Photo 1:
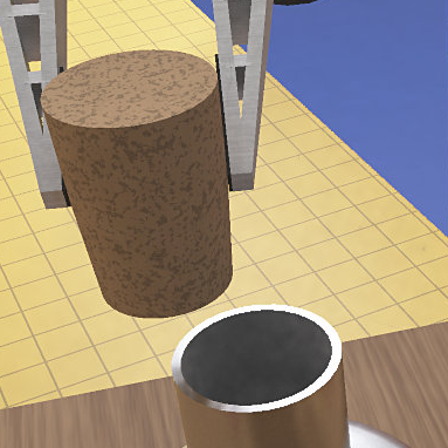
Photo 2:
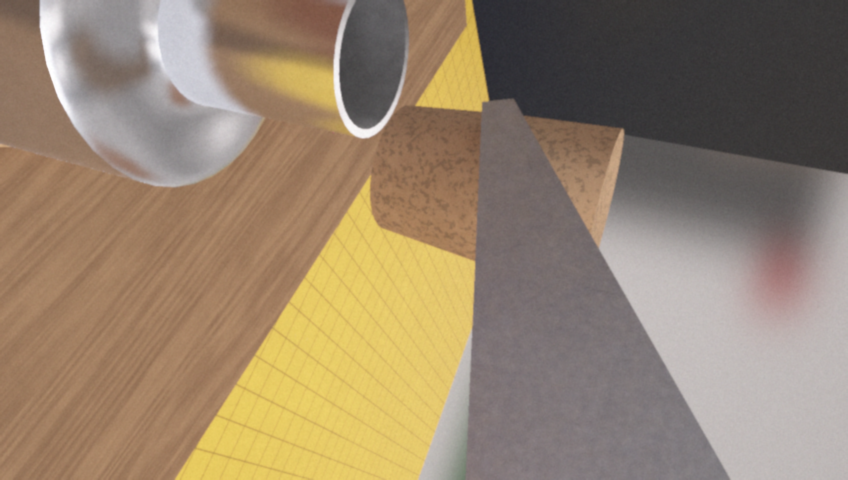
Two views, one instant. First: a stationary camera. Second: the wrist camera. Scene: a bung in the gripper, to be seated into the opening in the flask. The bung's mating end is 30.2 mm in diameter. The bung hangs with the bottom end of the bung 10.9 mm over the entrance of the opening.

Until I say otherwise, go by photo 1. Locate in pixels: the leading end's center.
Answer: (167, 279)
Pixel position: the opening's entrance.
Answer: (256, 355)
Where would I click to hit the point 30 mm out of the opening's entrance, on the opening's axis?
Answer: (237, 228)
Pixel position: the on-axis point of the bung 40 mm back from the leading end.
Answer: (132, 100)
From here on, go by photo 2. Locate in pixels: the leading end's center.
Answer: (399, 168)
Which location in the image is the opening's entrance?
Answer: (375, 58)
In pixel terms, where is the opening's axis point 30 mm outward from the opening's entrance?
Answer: (508, 79)
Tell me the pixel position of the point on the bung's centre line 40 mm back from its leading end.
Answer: (587, 209)
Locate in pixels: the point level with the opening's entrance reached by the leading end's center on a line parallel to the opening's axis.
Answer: (354, 158)
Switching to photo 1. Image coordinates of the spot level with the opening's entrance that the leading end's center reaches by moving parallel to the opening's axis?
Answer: (175, 322)
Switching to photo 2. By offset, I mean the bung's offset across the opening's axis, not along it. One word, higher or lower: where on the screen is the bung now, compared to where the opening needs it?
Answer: lower
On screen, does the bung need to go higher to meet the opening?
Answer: Yes
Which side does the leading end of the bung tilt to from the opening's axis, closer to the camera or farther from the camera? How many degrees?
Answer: 0 degrees
